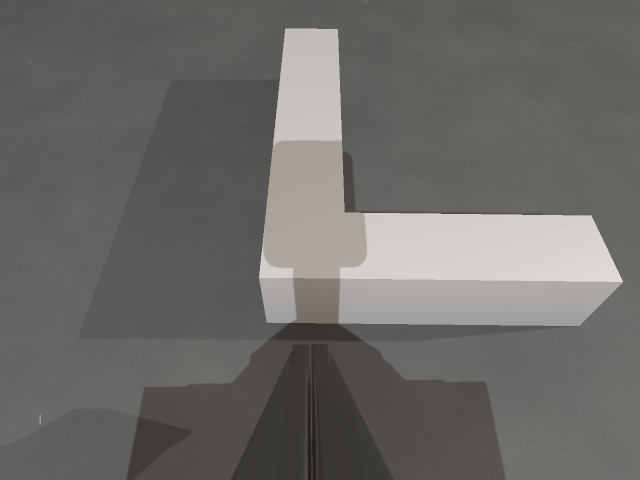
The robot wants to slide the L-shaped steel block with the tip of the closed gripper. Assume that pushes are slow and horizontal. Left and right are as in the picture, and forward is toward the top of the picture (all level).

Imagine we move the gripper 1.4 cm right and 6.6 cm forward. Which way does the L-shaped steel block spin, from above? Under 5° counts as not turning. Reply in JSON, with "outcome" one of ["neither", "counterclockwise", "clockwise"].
{"outcome": "neither"}
